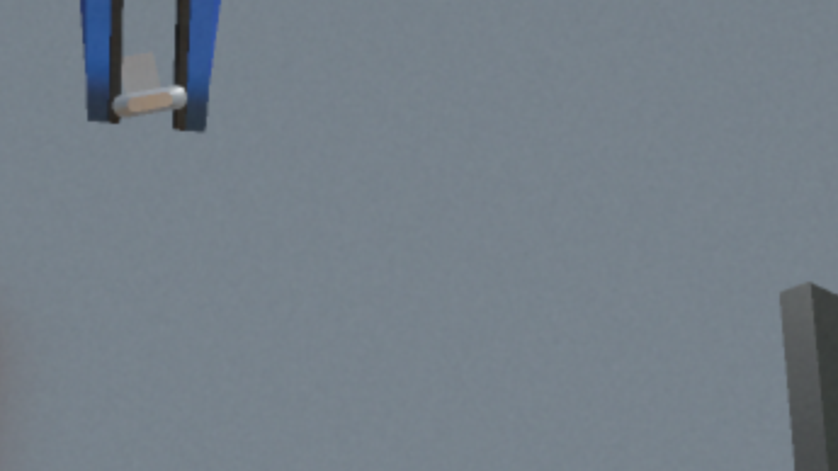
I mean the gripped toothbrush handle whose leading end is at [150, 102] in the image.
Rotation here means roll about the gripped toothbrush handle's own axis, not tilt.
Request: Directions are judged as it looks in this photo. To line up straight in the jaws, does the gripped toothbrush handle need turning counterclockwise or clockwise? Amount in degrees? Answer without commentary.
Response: 15 deg clockwise
